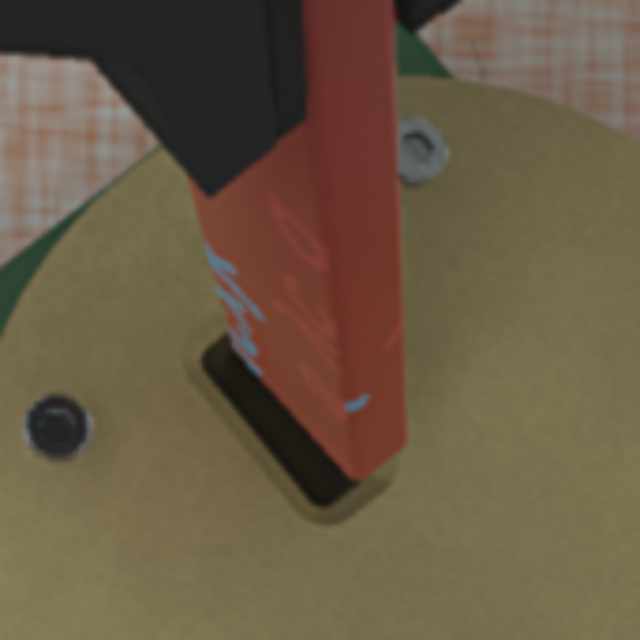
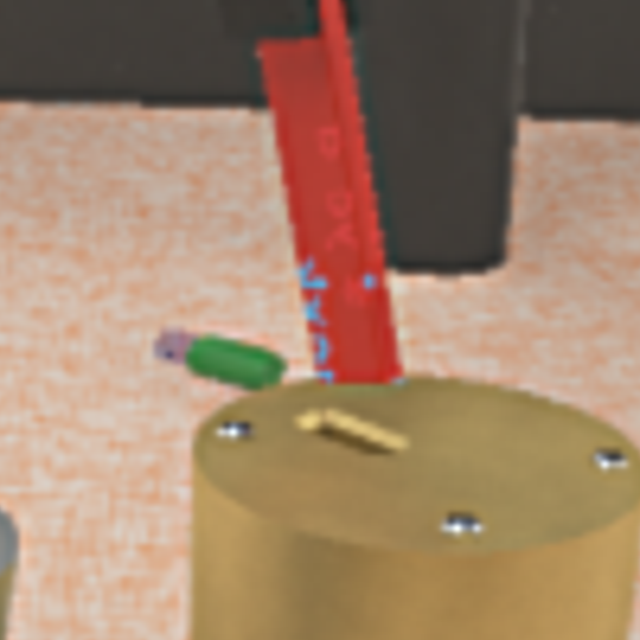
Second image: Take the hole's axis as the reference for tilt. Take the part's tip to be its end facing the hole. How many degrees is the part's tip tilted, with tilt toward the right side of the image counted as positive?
13°
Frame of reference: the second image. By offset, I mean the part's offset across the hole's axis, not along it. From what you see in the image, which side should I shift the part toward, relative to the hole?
The left
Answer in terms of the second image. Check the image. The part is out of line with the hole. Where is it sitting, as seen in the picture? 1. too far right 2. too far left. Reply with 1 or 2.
1
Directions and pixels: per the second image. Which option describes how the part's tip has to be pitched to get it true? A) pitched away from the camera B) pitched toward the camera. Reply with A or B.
A
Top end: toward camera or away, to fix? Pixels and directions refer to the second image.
toward
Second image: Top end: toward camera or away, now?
away
